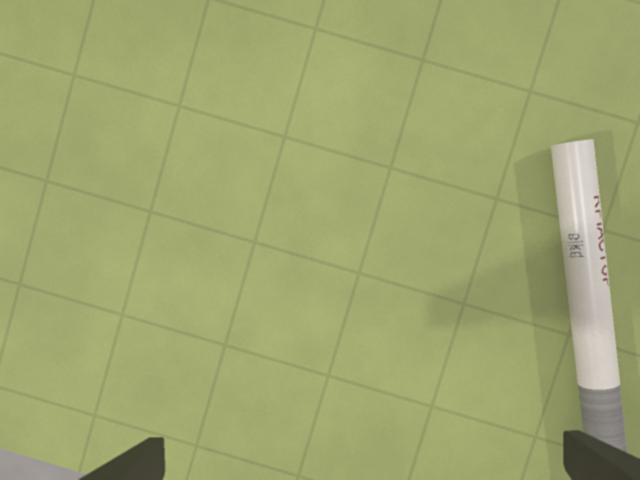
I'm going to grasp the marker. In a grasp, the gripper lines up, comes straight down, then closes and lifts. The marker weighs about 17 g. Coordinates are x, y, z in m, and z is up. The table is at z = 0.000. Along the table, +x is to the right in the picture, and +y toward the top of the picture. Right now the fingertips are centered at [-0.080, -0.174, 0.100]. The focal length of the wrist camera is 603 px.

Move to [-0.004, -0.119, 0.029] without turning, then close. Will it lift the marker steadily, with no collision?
No
